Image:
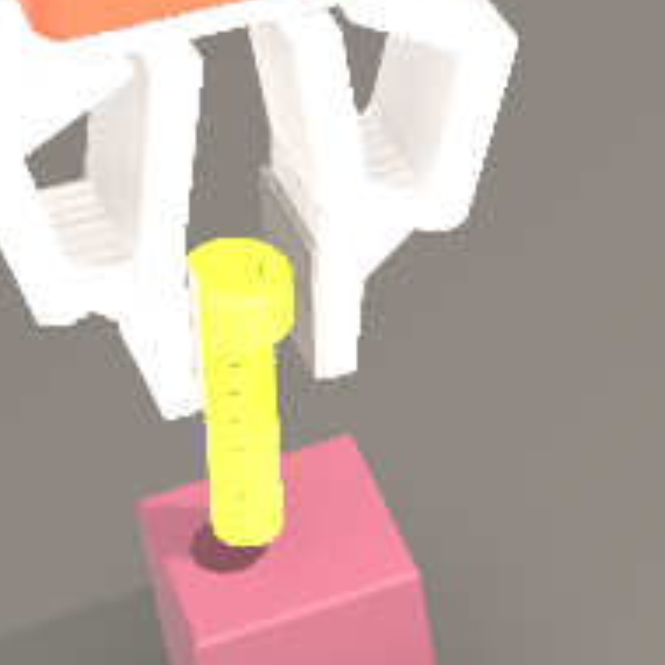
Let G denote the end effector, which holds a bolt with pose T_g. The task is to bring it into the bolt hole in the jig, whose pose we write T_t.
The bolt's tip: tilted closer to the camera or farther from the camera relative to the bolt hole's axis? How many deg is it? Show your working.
If it were straight, the bolt would be seen about 46° from end-on
It's seen about 48° from end-on
Its upper end leans 48 - 46 = 2° farther from the camera, so its tip points closer to the camera
=> 2° closer
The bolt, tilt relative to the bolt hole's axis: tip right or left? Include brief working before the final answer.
Tip at (247,524)
50 mm back along its center line: (233,284)
If it were straight, that would be at (203,294)
The difference has a component of 32.1 px right
At about 6.35 px/mm, that's 32.1 / 6.35 = 5.1 mm
Its upper end leans asin(5.1 / 50) = 6° that way, so its tip points left
=> Left
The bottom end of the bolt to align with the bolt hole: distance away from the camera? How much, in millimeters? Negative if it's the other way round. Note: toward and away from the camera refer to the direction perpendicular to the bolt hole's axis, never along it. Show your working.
Tip at (247,524), bolt hole at (229,544)
Gap along the axis ≈ 2.3 mm
Pushed straight in, it lands at (249,534)
Its miss has a component of 5.4 px farther from the camera
Scale that way ≈ 4.26 px/mm
Offset = 5.4 / 4.26 = 1.3 mm
=> -1.3
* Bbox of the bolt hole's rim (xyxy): [189, 515, 268, 573]
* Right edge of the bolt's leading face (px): (281,519)
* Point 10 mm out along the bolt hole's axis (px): (220,500)
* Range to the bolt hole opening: 56.7 cm
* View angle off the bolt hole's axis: 46°
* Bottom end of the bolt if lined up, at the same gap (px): (227,534)
